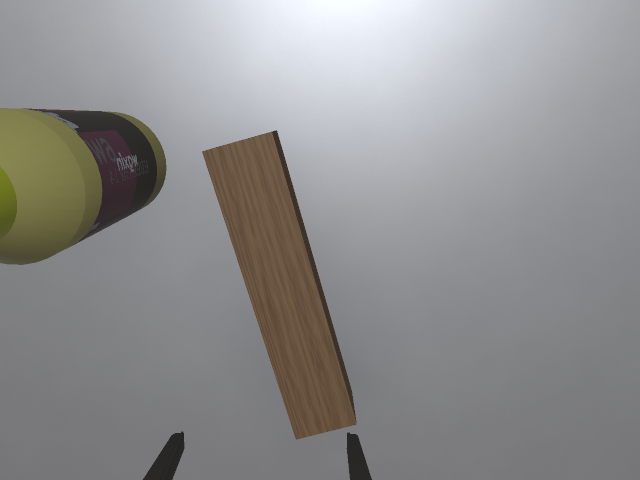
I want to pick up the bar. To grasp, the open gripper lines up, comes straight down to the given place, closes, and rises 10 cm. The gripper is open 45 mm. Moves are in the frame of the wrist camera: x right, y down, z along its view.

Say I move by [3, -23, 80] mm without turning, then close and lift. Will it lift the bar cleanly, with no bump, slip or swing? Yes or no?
No

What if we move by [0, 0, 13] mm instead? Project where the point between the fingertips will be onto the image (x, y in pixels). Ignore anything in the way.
[270, 423]

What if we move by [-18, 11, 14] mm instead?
[212, 458]

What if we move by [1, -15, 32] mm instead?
[279, 357]

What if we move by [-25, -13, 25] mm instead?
[197, 370]
